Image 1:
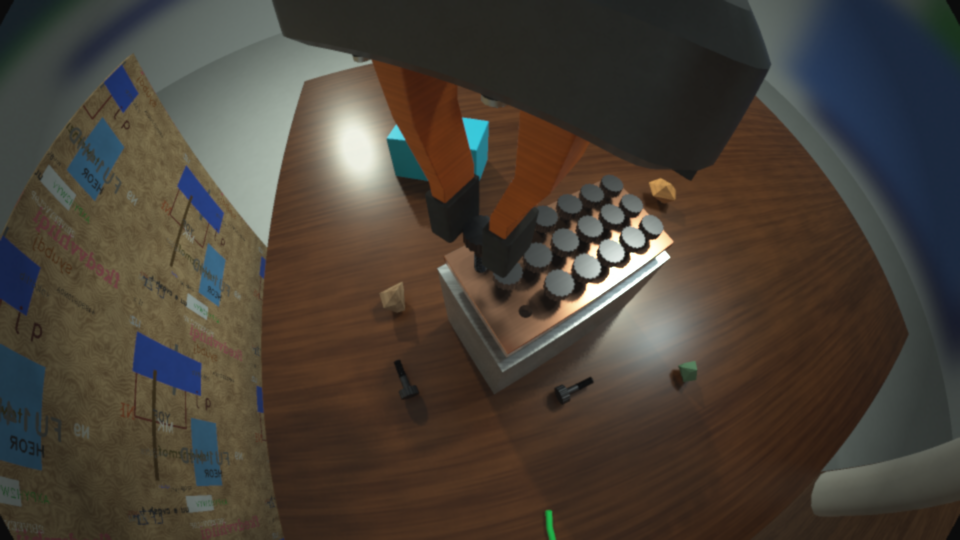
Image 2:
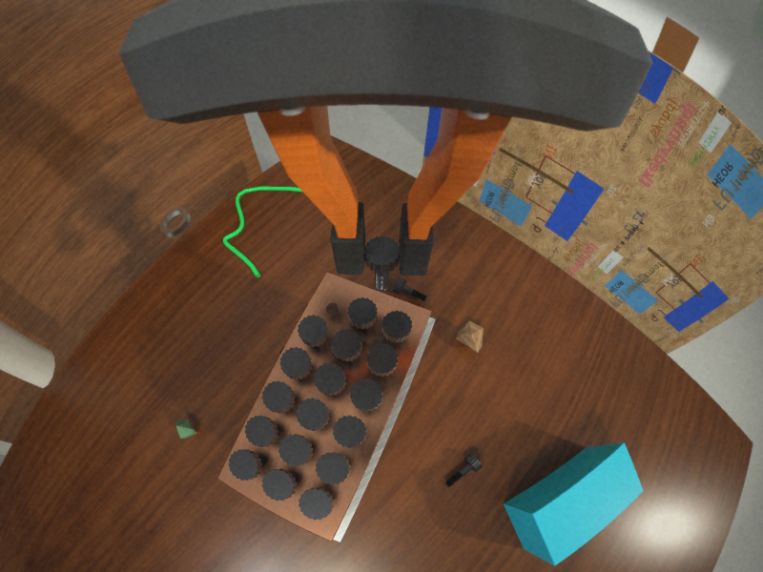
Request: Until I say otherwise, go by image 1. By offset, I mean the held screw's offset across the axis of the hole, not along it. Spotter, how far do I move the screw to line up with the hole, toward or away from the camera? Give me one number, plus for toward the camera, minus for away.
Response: +8.7 mm

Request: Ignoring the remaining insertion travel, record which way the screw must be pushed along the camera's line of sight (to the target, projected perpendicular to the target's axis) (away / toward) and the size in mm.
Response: Toward, 8.7 mm

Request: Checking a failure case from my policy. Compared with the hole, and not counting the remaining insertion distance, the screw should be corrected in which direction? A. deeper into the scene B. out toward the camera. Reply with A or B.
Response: B

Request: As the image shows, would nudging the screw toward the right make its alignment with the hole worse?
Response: No

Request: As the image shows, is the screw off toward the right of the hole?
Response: No
